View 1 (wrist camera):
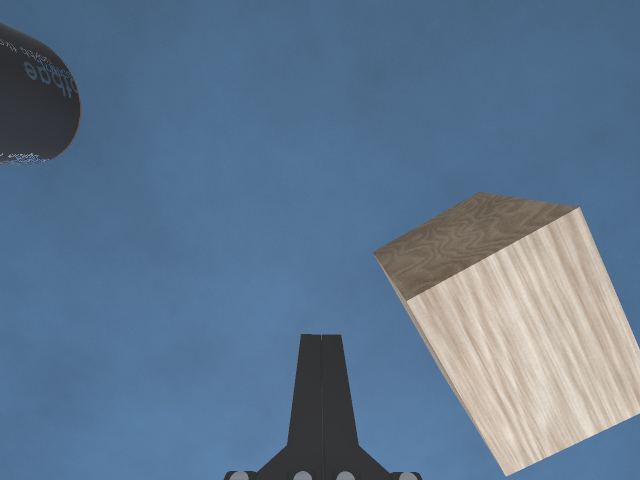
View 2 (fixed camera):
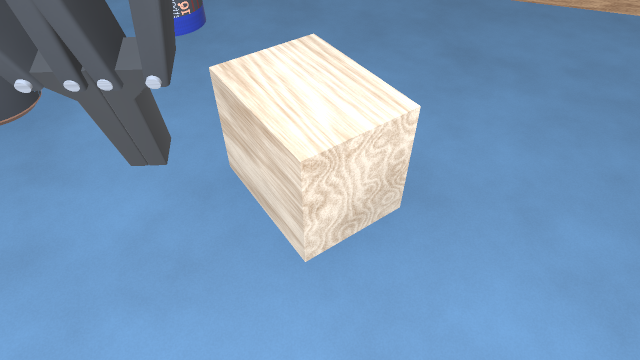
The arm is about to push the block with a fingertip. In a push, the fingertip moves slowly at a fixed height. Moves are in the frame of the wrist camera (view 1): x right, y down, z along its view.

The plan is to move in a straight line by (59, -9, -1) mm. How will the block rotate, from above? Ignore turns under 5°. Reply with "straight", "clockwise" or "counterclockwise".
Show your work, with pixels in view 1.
The push goes from (320, 348) to (473, 325).
In view 1, it goes mostly right.
The center of mass is at (490, 313). Projected to the push's height, it's at (500, 322).
The push's line passes through the center of mass.
Pushing right, through the center of mass, slides it with almost no turn.
Answer: straight
